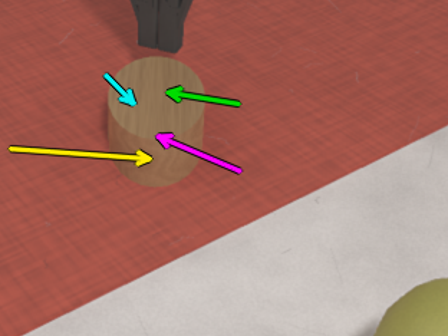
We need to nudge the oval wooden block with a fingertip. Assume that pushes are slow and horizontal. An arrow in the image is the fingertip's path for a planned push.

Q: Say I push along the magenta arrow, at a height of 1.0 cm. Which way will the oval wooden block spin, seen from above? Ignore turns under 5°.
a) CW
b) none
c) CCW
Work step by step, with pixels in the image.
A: The push goes from (239, 170) to (158, 136).
In the image, it goes mostly left.
The center of mass is at (156, 118).
The push's line passes below the center of mass.
Pushing left, below the center of mass, turns it clockwise.
Answer: a
